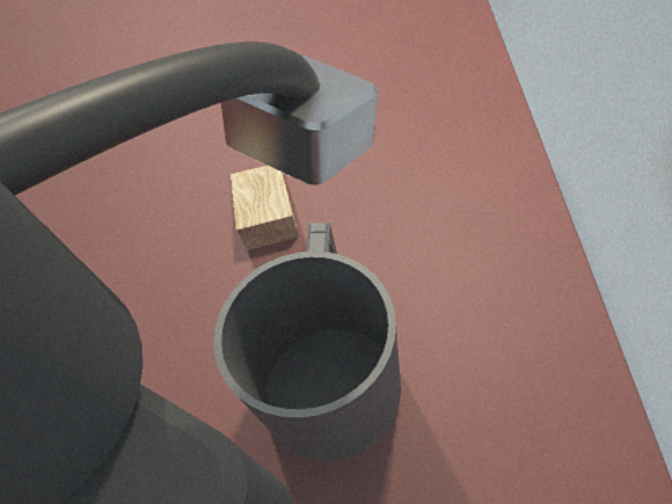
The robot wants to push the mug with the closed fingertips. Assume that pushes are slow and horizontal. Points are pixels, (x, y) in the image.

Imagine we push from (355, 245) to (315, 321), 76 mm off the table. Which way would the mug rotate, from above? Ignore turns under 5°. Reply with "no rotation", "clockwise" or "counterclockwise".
no rotation
